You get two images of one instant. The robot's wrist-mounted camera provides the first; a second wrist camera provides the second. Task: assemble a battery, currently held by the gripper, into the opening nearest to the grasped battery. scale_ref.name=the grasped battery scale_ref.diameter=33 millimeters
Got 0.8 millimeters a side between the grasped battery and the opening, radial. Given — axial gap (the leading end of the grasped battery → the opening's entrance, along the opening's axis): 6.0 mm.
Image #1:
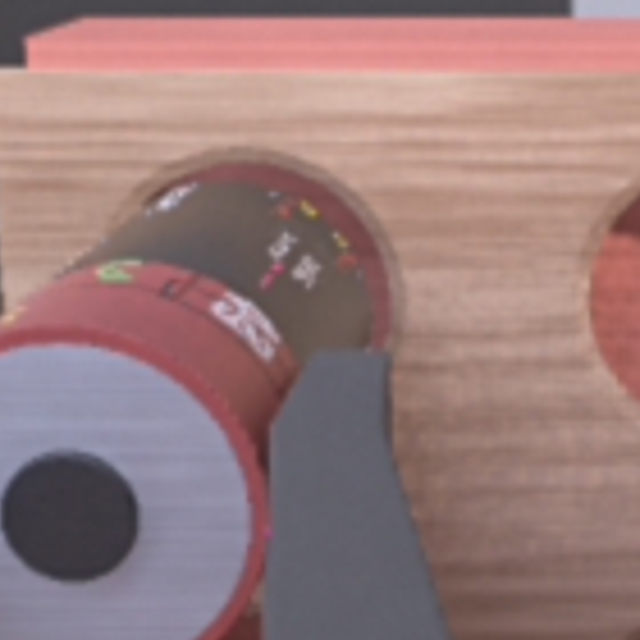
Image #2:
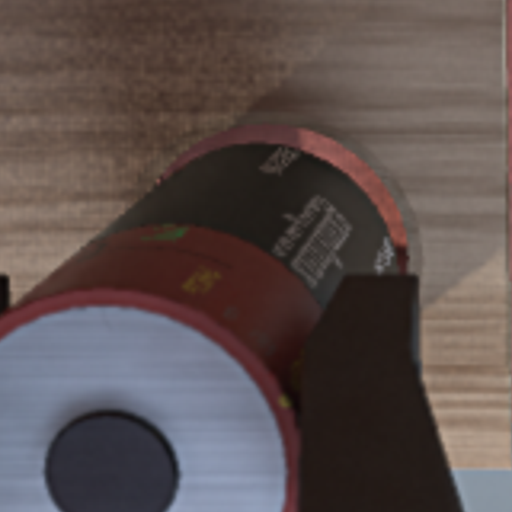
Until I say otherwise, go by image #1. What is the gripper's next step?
It's lined up and straight, so slide it straight in.
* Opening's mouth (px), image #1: (247, 302)
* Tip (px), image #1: (233, 315)
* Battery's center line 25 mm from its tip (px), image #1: (180, 381)
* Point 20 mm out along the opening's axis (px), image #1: (209, 349)
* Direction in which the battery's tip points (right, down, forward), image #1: [0.00, -0.22, 0.98]
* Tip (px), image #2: (264, 273)
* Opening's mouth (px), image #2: (270, 260)
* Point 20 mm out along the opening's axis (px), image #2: (233, 308)
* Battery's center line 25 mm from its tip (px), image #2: (215, 338)
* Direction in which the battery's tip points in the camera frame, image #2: [0.00, -0.21, 0.98]
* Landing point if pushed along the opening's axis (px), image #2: (274, 259)
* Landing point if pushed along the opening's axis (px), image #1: (243, 302)
